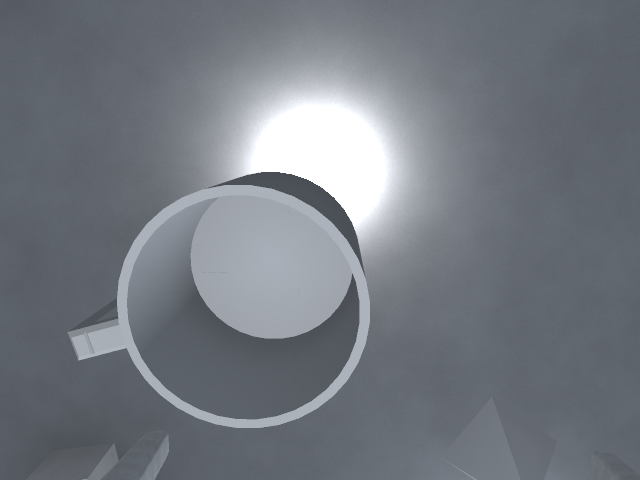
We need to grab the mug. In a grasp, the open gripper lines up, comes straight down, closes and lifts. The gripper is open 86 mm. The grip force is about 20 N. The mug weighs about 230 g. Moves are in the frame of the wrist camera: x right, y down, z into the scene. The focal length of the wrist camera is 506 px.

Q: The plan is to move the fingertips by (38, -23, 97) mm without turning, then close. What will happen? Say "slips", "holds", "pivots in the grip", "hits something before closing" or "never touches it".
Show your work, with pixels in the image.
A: Open fingertips: (337, 287) and (556, 295)
Their height above the table: 52 mm
Way in: clear.
The fingers overlap it by 29 mm from their tips.
Width at the pads: 3 mm
Once gripped, the pads press on it head-on.
Weight: about 230 g
Center of mass: (250, 280), 47 mm horizontally from the middle of where it's gripped
The pads can hold that.
Answer: holds

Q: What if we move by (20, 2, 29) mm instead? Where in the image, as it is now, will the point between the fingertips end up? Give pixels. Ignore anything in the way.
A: (441, 412)

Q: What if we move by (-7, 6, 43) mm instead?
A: (336, 410)

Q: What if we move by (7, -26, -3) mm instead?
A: (413, 327)
